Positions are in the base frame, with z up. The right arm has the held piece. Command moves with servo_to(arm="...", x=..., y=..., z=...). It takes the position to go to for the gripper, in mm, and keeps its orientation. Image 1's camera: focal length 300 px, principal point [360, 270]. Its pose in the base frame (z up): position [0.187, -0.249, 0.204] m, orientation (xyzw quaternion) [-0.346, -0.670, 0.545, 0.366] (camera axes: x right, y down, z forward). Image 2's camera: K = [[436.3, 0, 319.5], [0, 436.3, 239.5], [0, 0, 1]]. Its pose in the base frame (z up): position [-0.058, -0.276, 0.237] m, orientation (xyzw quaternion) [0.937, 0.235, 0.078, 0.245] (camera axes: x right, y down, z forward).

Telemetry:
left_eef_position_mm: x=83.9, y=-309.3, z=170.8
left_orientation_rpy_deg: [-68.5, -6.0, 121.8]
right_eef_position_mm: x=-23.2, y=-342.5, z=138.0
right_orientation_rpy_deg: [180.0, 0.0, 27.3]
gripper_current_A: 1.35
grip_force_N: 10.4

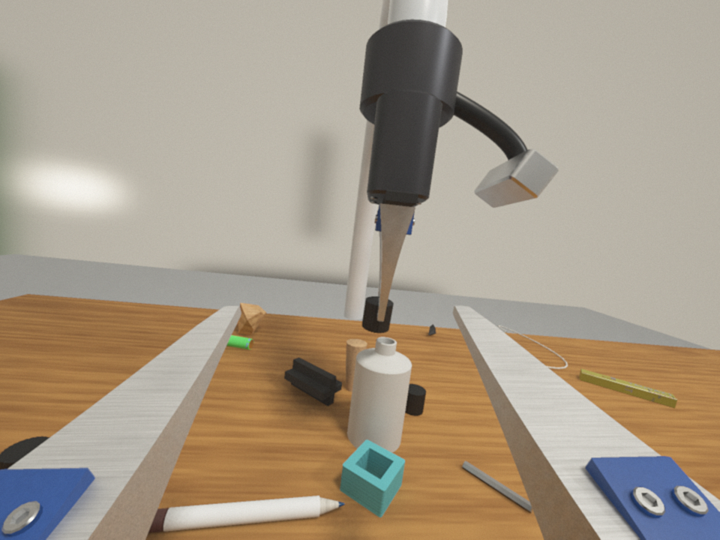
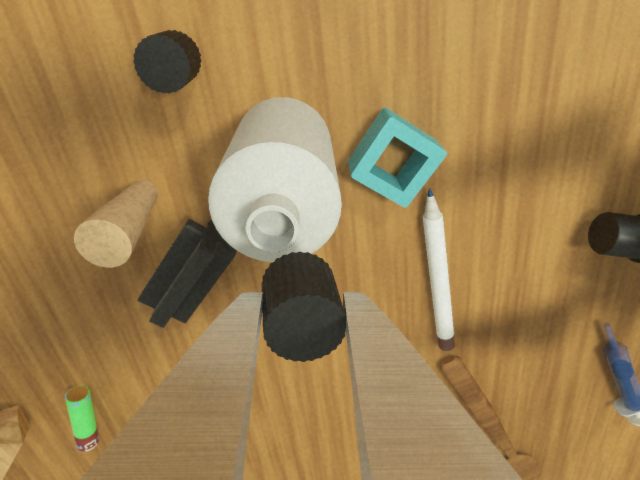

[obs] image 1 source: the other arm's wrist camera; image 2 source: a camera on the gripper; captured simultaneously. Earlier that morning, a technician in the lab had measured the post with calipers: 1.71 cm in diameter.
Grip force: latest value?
10.4 N
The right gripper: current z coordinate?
138.0 mm
